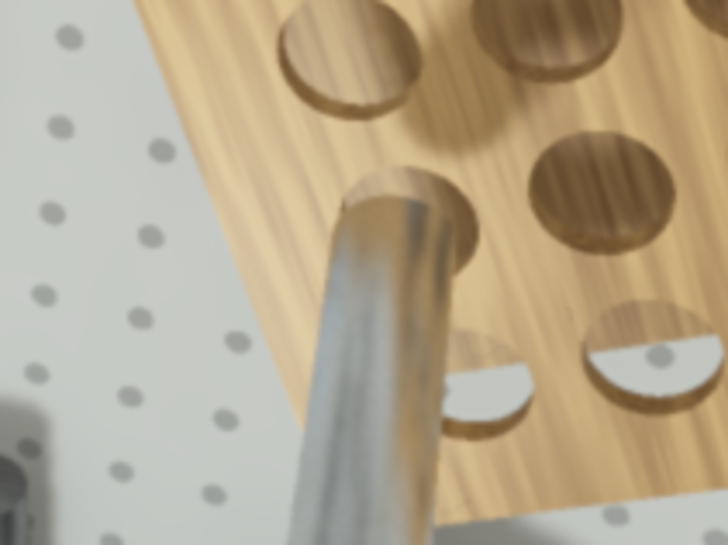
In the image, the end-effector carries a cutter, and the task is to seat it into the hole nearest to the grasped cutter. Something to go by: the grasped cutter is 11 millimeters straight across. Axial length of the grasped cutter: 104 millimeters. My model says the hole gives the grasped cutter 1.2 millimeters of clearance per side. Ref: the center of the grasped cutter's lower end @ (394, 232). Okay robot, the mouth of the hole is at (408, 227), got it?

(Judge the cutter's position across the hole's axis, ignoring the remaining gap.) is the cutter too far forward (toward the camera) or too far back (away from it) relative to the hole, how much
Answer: too far forward, 5.6 mm
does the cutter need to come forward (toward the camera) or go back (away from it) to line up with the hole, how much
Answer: back, 5.6 mm
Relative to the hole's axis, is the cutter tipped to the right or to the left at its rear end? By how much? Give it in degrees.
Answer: Right, 7°
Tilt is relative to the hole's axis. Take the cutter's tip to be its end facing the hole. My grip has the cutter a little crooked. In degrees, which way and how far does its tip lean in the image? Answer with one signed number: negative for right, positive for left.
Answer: 7°
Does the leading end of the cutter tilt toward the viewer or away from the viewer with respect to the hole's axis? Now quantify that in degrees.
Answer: Toward, 9°
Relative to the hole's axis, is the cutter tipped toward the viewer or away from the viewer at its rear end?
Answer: Away
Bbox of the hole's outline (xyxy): [339, 166, 479, 286]
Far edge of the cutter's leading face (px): (384, 266)
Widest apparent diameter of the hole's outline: 143 px
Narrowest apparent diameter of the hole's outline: 118 px
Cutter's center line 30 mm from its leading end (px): (364, 502)
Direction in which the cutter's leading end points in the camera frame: [0.12, -0.61, 0.78]
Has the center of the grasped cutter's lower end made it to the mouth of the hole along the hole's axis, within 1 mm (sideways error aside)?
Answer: No
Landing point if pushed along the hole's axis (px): (411, 175)
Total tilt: 12°
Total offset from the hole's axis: 5.7 mm
